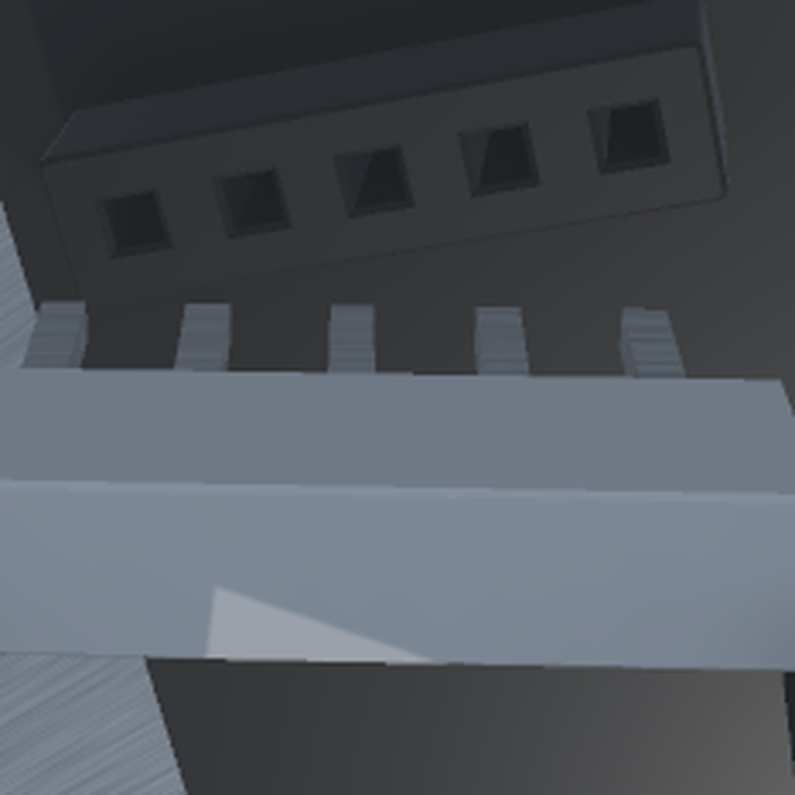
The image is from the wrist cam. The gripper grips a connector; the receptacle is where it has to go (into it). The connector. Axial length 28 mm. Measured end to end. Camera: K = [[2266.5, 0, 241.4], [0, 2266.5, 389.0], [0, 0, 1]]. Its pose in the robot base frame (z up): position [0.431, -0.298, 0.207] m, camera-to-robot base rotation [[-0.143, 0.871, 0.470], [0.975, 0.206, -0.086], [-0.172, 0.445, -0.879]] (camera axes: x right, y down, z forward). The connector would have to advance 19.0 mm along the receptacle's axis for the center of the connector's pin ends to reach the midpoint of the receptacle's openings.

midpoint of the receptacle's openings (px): [373, 181]
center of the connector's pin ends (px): [352, 325]
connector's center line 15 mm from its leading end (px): [350, 447]
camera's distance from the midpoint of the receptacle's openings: 14.3 cm
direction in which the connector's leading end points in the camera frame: [0.05, -0.43, 0.90]
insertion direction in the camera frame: [0.17, -0.45, 0.88]
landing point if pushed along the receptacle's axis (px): [391, 198]
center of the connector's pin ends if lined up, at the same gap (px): [332, 306]
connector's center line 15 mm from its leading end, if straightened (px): [313, 452]
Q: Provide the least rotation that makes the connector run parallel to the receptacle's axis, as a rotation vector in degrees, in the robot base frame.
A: [7, 2, 0]
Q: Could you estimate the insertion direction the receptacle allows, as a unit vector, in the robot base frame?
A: [0.00, 0.00, -1.00]
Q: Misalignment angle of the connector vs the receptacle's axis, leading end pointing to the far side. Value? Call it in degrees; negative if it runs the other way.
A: 3.2
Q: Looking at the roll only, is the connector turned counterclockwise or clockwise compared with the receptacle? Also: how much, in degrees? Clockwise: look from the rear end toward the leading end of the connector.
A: 13.8 deg clockwise
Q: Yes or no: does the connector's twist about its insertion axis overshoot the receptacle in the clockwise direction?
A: Yes
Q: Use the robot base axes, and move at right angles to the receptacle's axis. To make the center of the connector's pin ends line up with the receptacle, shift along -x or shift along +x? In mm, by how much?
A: 0.9 mm -x
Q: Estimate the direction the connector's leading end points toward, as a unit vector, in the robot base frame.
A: [0.04, -0.12, -0.99]
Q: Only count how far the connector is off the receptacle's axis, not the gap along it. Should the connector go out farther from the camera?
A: No
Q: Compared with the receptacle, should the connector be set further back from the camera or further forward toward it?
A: Further forward
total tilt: 7.2 deg
